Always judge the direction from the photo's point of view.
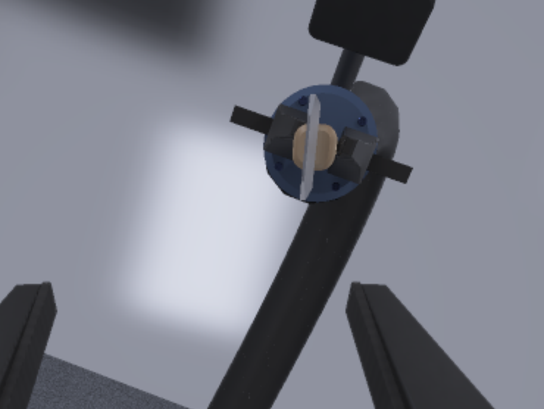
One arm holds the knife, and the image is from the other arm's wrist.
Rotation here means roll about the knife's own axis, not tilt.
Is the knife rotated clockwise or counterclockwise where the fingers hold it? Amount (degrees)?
16 deg counterclockwise

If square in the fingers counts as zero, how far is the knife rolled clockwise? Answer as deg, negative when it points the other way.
-16
